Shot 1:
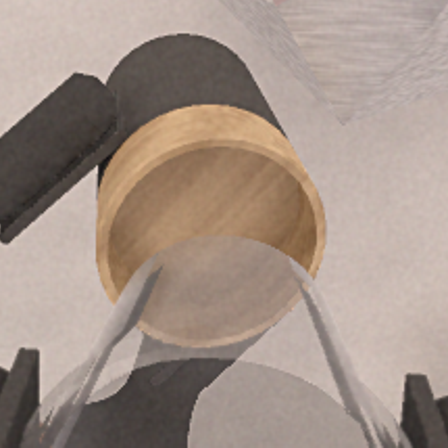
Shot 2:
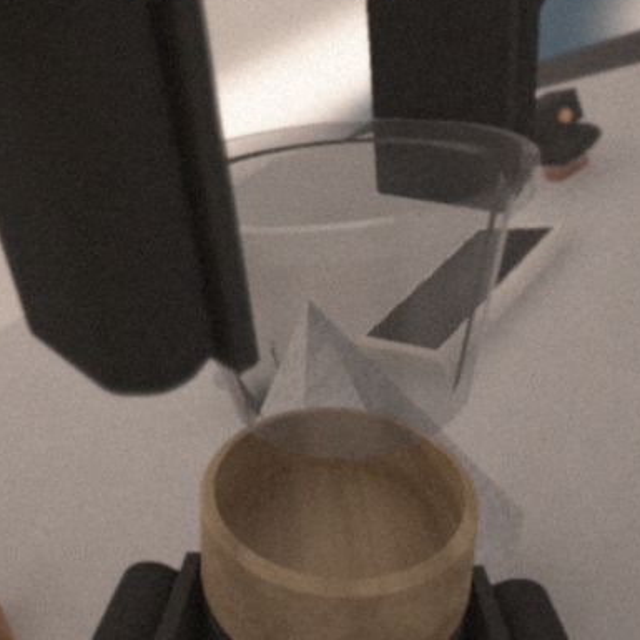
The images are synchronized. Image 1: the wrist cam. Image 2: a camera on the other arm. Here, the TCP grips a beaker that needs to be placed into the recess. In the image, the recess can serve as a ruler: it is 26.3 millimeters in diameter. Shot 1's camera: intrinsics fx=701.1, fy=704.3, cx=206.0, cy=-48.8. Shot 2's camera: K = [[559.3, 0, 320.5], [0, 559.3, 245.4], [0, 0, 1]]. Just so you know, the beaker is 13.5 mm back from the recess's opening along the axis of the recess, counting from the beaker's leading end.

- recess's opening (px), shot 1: (214, 245)
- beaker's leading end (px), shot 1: (223, 335)
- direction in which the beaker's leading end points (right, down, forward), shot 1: [0.06, -0.18, 0.98]
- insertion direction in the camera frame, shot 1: [-0.14, -0.18, 0.97]
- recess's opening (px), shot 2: (338, 477)
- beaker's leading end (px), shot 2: (349, 370)
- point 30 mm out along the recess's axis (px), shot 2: (352, 199)
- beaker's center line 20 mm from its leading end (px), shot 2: (330, 171)
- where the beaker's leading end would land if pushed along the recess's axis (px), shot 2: (343, 488)
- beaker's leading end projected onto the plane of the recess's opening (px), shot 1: (205, 257)
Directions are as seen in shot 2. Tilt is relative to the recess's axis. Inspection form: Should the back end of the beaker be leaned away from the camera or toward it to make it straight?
The back end should be leaned 9° away from the camera.
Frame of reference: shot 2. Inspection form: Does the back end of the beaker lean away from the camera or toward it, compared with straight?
The back end leans 9° toward the camera.
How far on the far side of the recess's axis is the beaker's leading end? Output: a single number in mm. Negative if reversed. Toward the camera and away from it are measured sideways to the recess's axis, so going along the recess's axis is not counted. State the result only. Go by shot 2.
-2
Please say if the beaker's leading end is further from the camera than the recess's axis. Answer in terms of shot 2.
no
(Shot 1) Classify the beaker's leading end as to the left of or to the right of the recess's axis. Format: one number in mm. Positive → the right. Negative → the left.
-1
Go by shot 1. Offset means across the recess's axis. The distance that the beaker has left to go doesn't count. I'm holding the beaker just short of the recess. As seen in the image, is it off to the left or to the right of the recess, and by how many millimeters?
To the left, 1 mm
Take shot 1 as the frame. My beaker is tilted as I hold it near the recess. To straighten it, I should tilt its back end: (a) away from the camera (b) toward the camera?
a
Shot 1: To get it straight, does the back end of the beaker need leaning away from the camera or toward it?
Away from the camera
